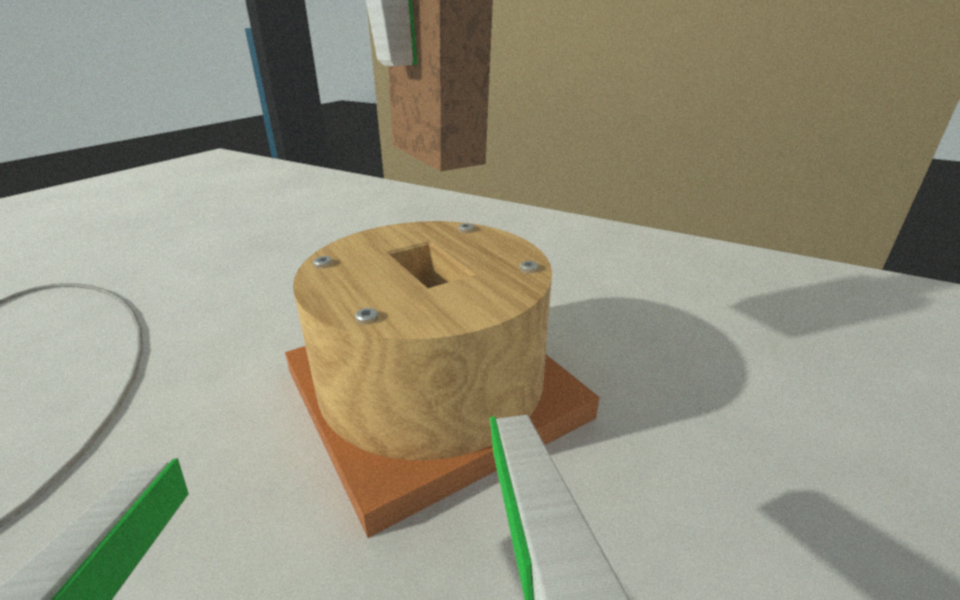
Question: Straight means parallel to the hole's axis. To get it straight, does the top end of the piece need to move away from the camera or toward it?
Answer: Away
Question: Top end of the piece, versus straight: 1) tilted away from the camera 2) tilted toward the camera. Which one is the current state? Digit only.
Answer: 2
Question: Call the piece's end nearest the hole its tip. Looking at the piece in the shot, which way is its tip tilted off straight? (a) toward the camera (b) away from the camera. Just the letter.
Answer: b
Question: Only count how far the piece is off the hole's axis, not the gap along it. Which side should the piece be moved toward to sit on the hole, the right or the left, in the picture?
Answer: left
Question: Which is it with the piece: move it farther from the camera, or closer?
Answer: Move it farther from the camera, 1.6 mm.
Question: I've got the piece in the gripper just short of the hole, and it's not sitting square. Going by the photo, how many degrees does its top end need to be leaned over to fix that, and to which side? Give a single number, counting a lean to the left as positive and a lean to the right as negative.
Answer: 2°
